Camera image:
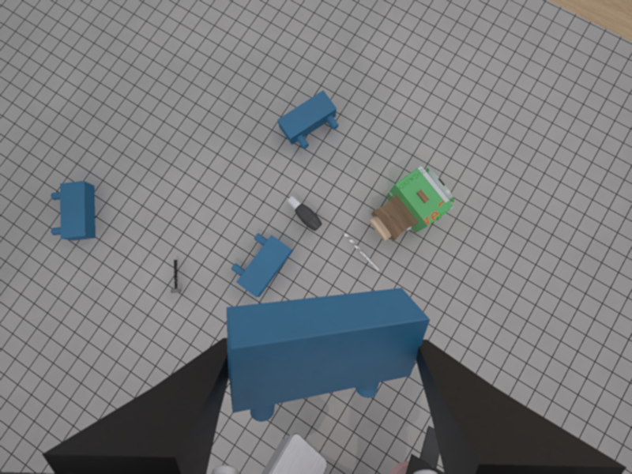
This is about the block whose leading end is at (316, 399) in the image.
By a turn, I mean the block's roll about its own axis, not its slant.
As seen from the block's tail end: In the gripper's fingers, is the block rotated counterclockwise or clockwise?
counterclockwise
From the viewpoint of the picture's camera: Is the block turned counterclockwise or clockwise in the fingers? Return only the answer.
counterclockwise
